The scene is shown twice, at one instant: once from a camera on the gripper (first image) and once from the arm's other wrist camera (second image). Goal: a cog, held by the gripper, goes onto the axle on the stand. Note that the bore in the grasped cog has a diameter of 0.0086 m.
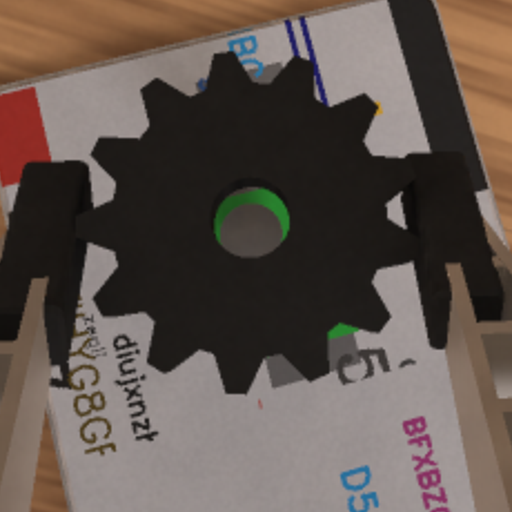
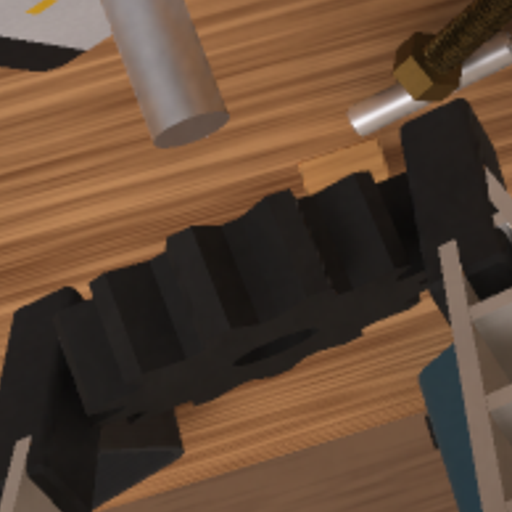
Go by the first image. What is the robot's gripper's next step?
It's lined up and straight, so slide it straight on.
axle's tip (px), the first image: [251, 234]
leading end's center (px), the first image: [252, 224]
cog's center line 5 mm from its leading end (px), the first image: [251, 220]
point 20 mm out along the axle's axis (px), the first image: [251, 218]
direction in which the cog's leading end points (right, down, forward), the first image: [-0.09, 0.20, 0.98]
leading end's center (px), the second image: [239, 258]
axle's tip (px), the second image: [191, 130]
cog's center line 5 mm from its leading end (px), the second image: [259, 306]
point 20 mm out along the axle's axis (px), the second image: [264, 320]
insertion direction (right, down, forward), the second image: [-0.38, -0.89, 0.25]
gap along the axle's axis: 13.6 mm
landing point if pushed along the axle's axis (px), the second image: [190, 130]
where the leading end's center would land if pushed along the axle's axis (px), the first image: [252, 234]
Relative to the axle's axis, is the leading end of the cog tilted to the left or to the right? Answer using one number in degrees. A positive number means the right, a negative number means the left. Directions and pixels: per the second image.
-0.9
